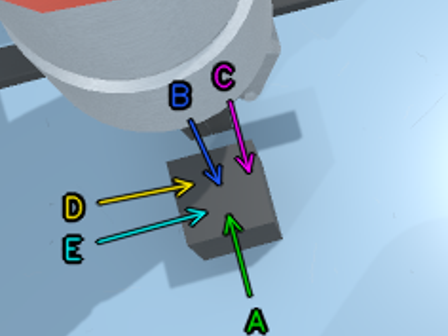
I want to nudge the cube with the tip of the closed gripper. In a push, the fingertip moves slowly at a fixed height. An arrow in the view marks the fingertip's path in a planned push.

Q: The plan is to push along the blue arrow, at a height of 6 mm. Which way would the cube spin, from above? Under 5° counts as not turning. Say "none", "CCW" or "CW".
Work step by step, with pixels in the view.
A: The push goes from [190, 120] to [218, 183].
In the view, it goes mostly down.
The center of mass is at [226, 202]. Projected to the push's height, it's at [231, 208].
The push's line passes through the center of mass.
Pushing down, through the center of mass, slides it with almost no turn.
Answer: none
